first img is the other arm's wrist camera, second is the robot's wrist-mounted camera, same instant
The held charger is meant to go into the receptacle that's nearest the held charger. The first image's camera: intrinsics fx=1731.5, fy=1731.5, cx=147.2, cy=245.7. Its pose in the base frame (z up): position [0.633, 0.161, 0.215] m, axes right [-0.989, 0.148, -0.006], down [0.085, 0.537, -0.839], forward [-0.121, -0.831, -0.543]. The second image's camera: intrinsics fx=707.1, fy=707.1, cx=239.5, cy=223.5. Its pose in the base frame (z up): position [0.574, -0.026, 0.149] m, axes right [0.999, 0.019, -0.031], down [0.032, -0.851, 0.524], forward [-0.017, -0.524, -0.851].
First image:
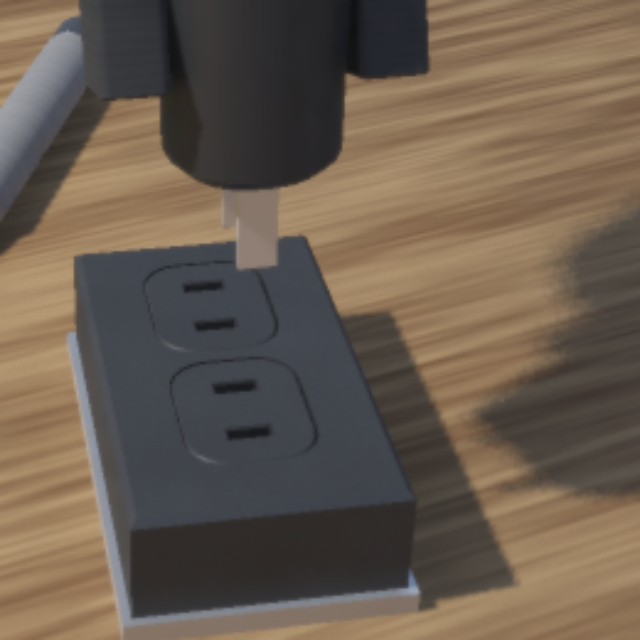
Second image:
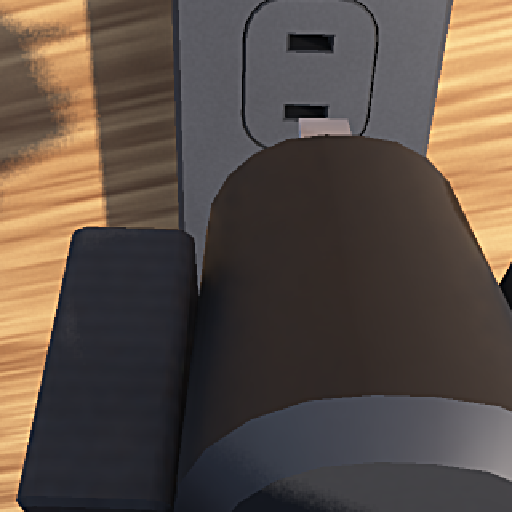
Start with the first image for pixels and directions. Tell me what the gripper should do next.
It's lined up and straight, so guide it straight in.
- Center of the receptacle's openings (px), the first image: (242,408)
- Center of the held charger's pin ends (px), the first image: (248,245)
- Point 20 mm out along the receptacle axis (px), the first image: (245,313)
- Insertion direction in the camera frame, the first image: [0.01, 0.84, 0.54]
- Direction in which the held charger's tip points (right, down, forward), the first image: [0.01, 0.84, 0.54]
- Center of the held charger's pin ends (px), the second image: (318,166)
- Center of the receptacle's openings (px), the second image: (307,79)
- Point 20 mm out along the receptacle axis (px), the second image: (314,125)
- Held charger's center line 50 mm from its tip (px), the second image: (366,470)
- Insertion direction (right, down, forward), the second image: [0.03, -0.52, 0.85]
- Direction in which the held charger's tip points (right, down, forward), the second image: [0.02, -0.52, 0.85]
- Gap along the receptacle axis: 0.033 m
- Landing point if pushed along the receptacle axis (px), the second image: (306,80)
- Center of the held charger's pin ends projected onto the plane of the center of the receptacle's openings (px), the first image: (243,407)
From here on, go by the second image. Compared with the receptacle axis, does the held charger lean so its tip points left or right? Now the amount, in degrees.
Left, 0.4°
